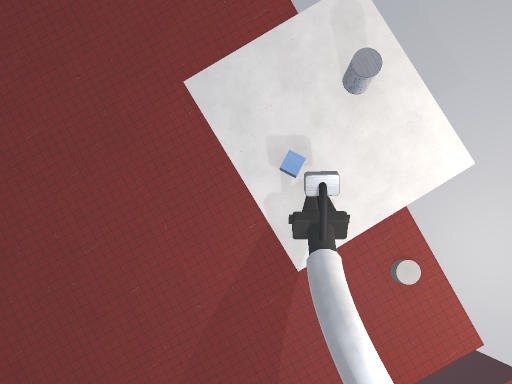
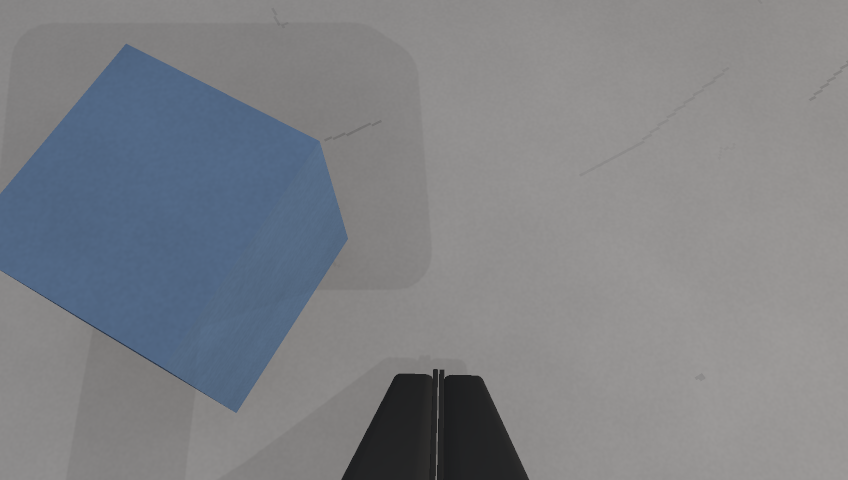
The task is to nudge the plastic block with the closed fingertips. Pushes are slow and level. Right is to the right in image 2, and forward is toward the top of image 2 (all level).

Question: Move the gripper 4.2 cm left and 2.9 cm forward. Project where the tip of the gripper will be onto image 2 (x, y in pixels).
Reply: (208, 242)

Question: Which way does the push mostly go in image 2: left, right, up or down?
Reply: left

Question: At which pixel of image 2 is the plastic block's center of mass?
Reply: (185, 241)

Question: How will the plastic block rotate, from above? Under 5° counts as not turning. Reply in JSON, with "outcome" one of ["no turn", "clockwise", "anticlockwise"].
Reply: {"outcome": "anticlockwise"}

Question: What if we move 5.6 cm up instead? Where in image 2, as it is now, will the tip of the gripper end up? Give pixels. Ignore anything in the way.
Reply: (440, 304)
